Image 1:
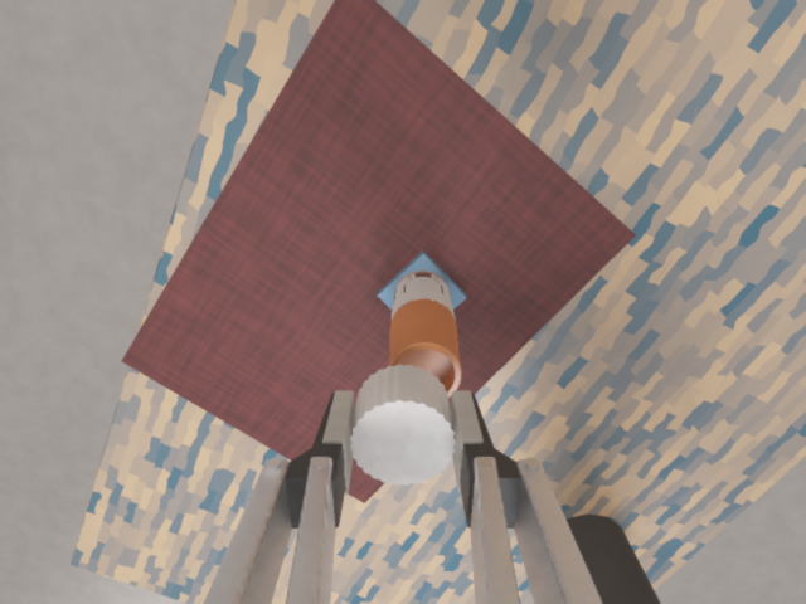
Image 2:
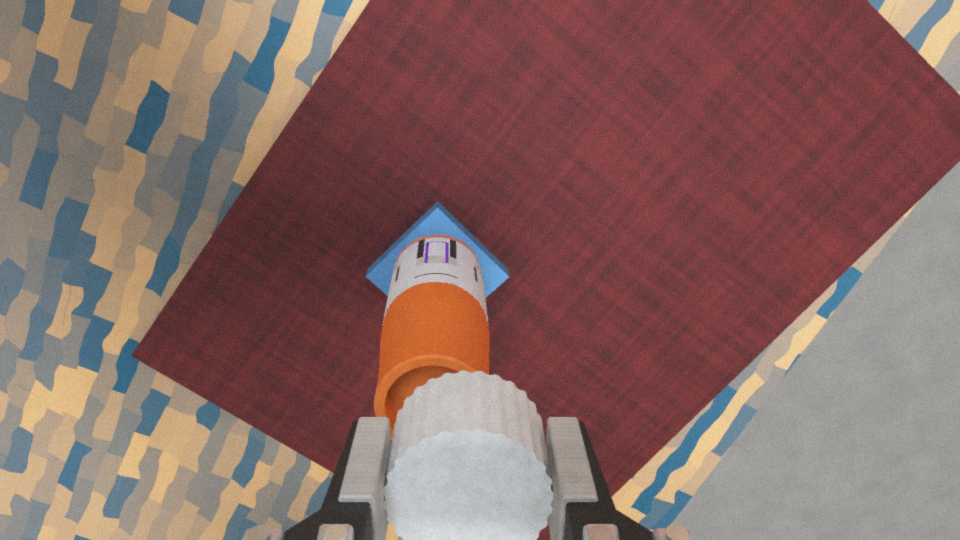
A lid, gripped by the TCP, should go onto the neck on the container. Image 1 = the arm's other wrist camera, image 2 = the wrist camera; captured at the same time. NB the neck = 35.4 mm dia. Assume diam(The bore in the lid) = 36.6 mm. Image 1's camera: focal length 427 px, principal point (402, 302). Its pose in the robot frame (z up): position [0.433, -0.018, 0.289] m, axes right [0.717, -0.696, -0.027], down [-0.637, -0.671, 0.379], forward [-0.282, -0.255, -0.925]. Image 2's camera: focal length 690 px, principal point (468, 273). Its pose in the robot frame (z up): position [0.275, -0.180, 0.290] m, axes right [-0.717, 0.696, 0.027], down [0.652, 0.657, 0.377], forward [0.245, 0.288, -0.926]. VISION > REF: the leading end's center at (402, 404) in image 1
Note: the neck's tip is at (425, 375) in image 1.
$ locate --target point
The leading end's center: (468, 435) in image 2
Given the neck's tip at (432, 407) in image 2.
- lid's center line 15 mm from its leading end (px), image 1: (402, 426)
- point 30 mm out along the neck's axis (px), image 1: (426, 414)
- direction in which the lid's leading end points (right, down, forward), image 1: [0.00, -0.38, 0.93]
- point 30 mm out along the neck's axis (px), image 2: (430, 471)
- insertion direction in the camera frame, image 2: [-0.03, -0.38, 0.93]
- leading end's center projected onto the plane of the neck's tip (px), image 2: (466, 397)
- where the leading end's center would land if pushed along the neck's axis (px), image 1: (403, 381)
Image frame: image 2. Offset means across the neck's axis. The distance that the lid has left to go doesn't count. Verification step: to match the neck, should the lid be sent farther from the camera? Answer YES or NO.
YES
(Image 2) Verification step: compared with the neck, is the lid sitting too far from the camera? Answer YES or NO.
NO
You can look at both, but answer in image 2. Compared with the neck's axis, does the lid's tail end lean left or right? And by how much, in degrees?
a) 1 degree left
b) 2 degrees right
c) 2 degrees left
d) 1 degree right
c
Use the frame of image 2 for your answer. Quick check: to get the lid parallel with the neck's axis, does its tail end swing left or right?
right
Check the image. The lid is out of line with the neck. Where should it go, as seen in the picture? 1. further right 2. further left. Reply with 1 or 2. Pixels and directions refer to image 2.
2
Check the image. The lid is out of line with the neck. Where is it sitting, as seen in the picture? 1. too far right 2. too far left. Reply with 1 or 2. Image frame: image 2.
1
